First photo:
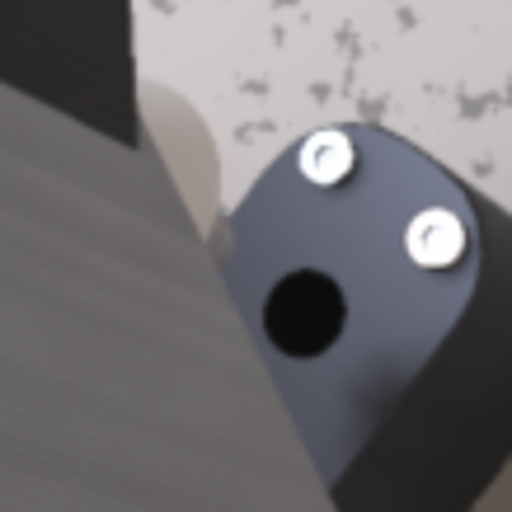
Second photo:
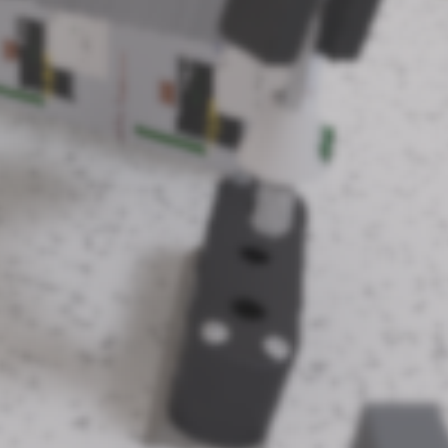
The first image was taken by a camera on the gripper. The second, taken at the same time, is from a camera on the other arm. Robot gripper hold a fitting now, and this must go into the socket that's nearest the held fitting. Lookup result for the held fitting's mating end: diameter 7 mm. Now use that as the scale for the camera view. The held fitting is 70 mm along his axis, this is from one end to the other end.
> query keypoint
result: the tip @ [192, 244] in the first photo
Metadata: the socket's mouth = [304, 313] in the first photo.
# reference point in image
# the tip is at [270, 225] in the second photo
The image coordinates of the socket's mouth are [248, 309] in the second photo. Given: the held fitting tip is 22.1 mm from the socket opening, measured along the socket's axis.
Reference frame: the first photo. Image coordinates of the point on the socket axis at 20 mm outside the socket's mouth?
[190, 254]
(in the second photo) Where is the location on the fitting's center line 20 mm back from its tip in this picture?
[286, 139]
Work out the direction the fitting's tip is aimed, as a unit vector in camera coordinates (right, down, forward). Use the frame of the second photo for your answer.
[-0.05, 0.70, 0.71]
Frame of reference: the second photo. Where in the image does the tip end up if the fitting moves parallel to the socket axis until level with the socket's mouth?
[243, 311]
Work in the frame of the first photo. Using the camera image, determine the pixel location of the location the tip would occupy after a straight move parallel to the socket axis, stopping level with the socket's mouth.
[318, 310]
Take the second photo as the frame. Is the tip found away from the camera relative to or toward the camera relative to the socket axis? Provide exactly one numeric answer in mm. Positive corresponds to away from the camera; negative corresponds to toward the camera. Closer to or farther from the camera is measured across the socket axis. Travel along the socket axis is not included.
-1.1
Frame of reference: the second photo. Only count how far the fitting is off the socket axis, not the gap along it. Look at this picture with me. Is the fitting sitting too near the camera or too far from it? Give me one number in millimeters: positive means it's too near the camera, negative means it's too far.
+1.1 mm
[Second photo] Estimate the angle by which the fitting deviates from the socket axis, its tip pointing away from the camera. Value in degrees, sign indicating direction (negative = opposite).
4
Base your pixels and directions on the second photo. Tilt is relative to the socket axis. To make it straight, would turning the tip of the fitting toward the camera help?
Yes
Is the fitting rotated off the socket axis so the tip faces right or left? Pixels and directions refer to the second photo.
Right
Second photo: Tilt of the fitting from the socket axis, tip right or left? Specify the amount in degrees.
Right, 5°
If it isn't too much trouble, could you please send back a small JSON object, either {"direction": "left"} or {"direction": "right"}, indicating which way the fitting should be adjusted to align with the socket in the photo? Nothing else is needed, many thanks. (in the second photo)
{"direction": "right"}
